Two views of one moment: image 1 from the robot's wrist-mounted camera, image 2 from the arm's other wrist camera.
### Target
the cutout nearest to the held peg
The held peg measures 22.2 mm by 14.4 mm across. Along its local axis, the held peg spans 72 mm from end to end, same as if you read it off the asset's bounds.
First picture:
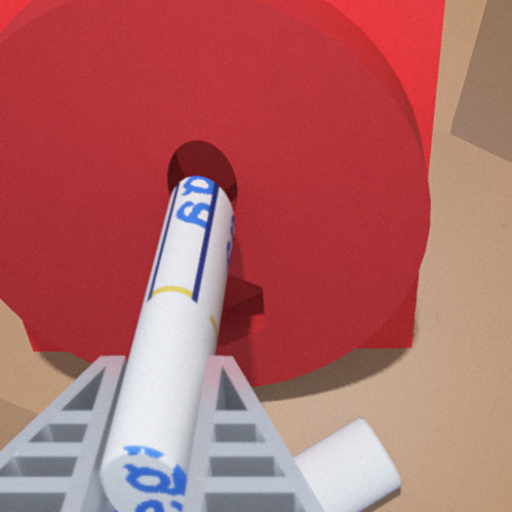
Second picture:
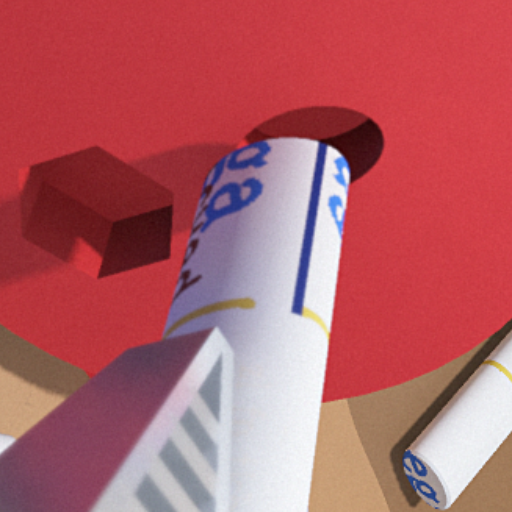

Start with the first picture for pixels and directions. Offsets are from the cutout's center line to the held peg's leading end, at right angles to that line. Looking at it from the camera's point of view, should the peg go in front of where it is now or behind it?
front

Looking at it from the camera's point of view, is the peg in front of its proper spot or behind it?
behind

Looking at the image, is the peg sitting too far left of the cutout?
No

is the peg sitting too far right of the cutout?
yes
